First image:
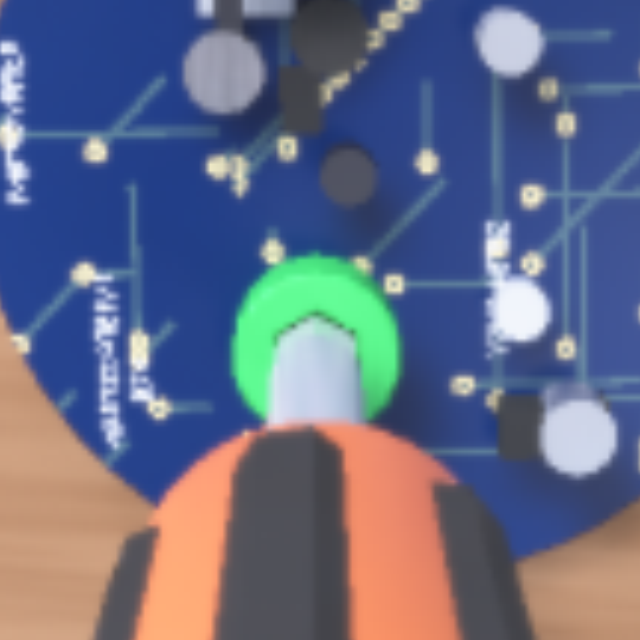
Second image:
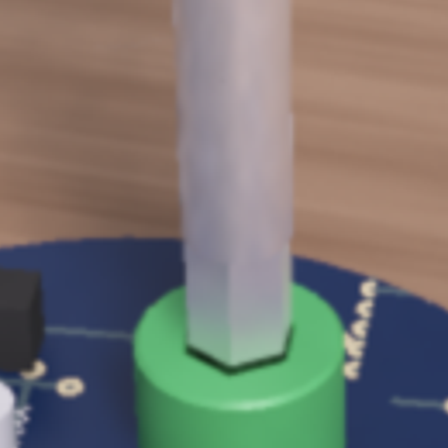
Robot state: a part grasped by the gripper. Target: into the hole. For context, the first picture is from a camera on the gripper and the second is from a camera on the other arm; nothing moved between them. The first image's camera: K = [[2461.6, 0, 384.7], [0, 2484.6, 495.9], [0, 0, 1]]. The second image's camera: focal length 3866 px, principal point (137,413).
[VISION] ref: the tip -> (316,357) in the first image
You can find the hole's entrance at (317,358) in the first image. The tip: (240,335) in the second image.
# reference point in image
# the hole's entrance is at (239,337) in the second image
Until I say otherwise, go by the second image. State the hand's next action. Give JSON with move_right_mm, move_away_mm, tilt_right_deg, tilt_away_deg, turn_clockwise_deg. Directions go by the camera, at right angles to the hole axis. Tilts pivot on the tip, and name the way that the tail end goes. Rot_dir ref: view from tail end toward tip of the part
{"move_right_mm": -0.1, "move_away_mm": 0.1, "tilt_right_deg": 0, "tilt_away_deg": 0, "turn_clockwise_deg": 0}

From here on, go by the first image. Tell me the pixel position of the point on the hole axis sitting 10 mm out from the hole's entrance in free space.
(317,380)

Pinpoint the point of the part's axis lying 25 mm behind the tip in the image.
(316,418)

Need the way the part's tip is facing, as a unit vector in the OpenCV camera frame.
[-0.03, -0.25, 0.97]

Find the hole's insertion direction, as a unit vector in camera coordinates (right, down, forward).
[-0.03, -0.25, 0.97]

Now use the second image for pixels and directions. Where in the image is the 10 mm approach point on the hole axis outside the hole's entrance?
(236,230)

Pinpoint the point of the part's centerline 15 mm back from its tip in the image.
(235,173)

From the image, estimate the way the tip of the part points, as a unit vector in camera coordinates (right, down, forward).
[0.04, 0.76, 0.65]

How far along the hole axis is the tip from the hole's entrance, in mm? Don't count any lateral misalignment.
0.2 mm

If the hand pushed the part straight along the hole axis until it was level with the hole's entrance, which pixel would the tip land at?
(240,337)

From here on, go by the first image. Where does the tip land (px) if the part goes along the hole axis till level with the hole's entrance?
(316,357)
